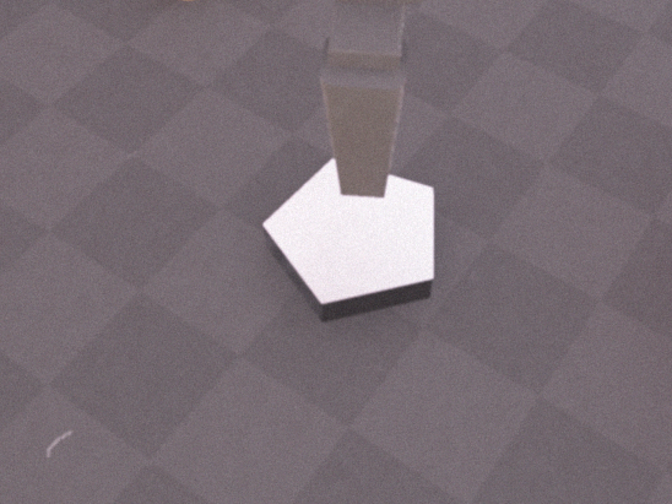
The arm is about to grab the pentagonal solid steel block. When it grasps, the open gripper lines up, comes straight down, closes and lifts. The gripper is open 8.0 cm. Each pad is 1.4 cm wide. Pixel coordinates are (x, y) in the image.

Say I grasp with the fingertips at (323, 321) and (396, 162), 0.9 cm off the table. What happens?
It's held firmly, and lifts cleanly.
